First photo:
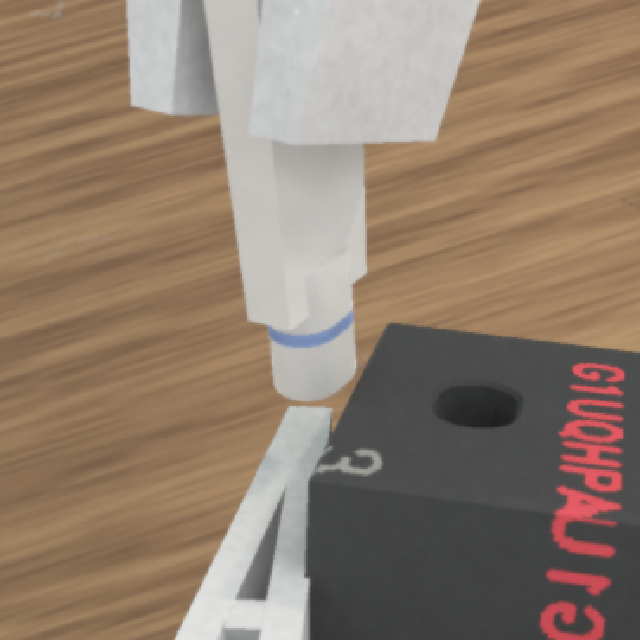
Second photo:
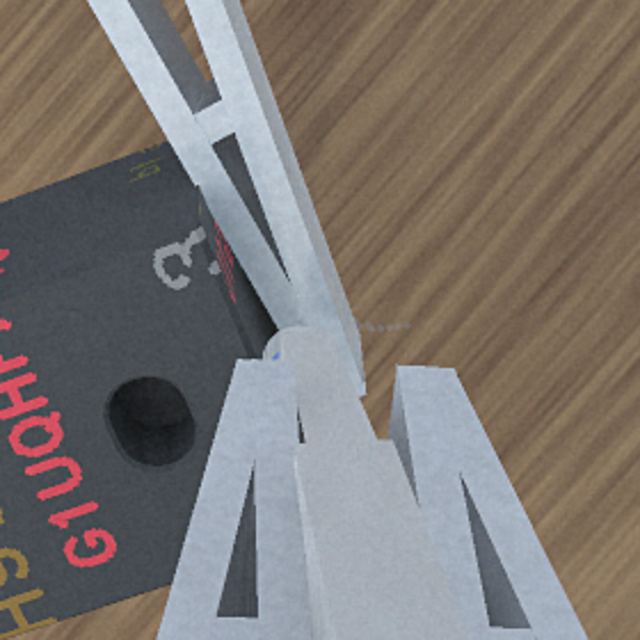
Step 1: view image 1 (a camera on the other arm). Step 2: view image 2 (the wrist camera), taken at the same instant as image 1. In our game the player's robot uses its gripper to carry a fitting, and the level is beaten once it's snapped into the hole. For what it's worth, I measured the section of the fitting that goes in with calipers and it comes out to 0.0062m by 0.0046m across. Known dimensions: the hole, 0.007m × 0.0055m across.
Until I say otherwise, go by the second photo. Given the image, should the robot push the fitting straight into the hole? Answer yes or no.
No. Tilt the fitting's rear end 8° away from the camera, pivoting on its tip. Turn it 20° counterclockwise, as seen from its rear end. Move the fitting 10.0 mm left and 4.2 mm away from the camera. Then slide it straight in.
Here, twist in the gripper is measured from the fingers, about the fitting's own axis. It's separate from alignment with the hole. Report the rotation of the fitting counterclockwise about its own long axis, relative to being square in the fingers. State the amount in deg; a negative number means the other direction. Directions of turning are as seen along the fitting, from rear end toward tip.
4
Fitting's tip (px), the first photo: (315, 378)
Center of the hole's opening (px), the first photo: (476, 402)
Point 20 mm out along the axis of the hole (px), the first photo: (504, 104)
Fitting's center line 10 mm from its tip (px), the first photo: (305, 242)
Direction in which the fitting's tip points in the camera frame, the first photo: [0.03, 0.87, 0.49]
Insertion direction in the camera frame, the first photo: [-0.06, 0.92, 0.40]
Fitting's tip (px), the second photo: (297, 368)
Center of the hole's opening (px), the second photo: (152, 424)
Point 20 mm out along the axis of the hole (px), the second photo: (144, 585)
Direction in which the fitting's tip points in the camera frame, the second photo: [-0.02, -0.27, 0.96]
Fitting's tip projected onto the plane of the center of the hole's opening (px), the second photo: (297, 364)
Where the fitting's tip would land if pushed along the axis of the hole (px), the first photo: (315, 386)
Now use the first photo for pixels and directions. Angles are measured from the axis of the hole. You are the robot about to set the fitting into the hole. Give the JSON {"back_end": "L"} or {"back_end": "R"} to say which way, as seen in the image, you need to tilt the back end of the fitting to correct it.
{"back_end": "R"}
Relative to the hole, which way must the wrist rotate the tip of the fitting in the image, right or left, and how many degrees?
Left, 5 degrees
